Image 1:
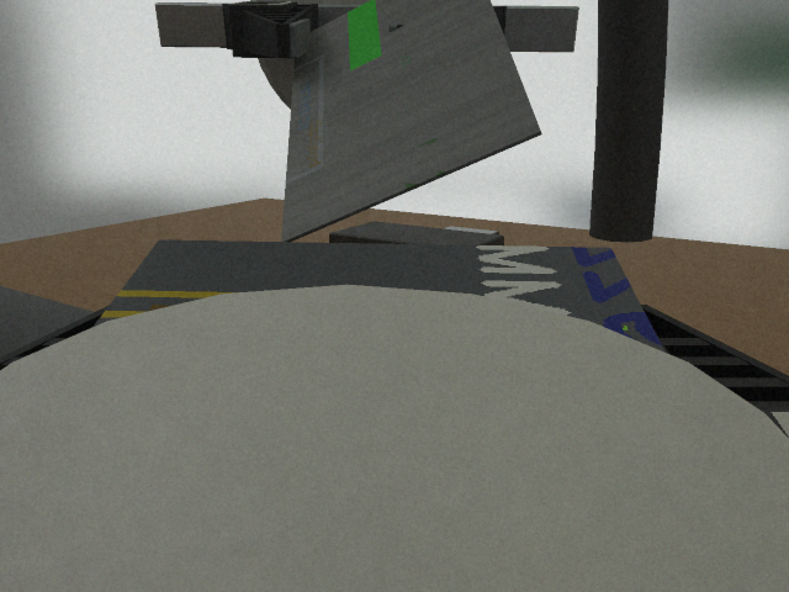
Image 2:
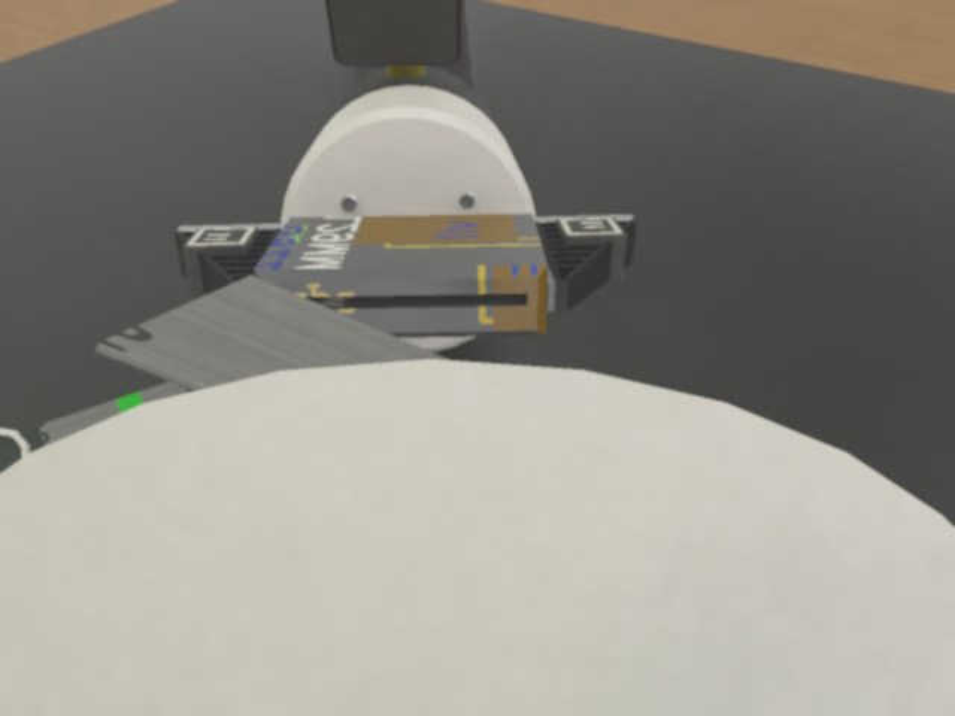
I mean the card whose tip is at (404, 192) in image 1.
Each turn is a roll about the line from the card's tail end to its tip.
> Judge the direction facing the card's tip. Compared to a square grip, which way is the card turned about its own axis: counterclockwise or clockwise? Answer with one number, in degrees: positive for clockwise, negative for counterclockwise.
-24.8
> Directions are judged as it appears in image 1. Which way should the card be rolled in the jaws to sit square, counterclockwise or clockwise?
clockwise
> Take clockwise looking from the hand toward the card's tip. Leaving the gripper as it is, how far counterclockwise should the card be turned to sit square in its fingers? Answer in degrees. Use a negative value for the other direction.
+24.8
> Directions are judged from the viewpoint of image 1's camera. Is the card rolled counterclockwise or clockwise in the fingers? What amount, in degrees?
counterclockwise, 24.8°
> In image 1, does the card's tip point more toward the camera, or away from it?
toward
